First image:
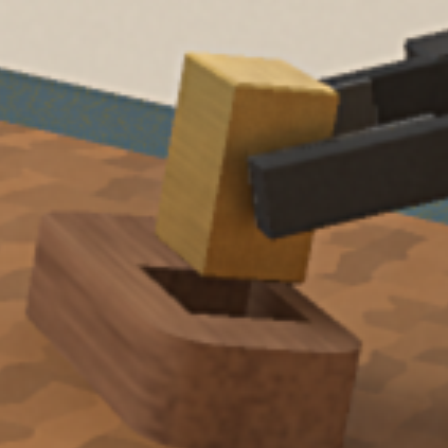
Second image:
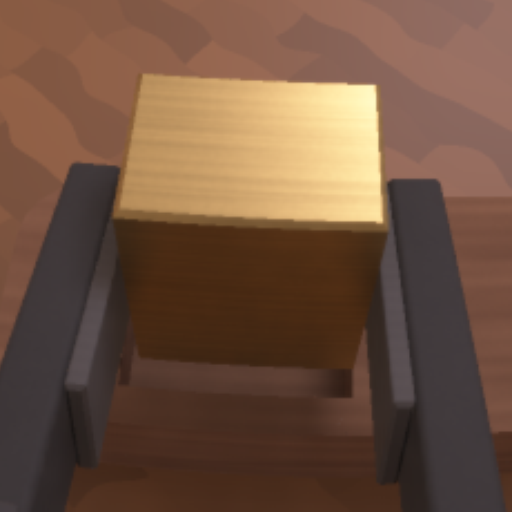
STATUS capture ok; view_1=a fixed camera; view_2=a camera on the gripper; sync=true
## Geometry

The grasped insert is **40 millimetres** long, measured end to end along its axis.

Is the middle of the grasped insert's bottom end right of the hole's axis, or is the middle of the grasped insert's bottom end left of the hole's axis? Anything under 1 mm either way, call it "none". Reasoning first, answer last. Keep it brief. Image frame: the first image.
Bottom at (227, 261), hole at (222, 293)
Gap along the axis ≈ 6.5 mm
Pushed straight in, it lands at (222, 291)
Its miss has a component of 0.8 px left
Scale that way ≈ 4.95 px/mm
Offset = 0.8 / 4.95 = 0.2 mm
=> none
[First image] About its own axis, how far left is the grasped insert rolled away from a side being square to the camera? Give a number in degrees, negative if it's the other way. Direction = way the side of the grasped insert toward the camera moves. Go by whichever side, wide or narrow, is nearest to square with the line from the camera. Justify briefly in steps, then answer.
Across its bottom, its midline runs from (180, 257) to (273, 264)
Square to the camera, that would run from (178, 252) to (277, 269)
So it's rolled about 22° right
=> -22
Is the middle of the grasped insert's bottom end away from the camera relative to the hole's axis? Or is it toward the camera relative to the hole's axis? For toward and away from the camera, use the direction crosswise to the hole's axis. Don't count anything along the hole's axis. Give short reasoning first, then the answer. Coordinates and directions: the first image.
The first image: bottom at (227, 261), hole at (222, 293)
The second image: bottom at (249, 303), hole at (239, 319)
Let g be the gap along the axis, d the offset away from the first image's camera, and s the offset to the right in the first image
s ≈ -0.2 mm
In the first image it looks 6.7 mm out along the axis: 0.97 g + 0.25 d = 6.7
In the second image it looks 1.4 mm across the axis (right is positive): 0.91 d - 0.42 s = 1.4
Solving: g = 6.5 mm, d = 1.4 mm
=> away
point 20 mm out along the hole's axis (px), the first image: (239, 199)
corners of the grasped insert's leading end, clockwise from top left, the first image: (158, 238), (249, 245), (299, 284), (204, 277)
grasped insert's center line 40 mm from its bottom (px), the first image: (260, 71)
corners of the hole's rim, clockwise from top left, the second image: (138, 242), (350, 253), (352, 398), (117, 385)
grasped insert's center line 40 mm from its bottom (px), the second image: (254, 146)
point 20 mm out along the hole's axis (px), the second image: (240, 256)
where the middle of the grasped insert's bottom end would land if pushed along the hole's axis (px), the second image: (249, 322)
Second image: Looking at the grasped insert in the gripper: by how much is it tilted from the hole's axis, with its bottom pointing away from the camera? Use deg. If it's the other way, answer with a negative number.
0
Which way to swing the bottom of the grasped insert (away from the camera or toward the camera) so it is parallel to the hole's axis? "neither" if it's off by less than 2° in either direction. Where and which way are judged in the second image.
neither
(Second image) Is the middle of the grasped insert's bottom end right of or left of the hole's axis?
right
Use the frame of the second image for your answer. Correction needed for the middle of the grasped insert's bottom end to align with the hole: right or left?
left
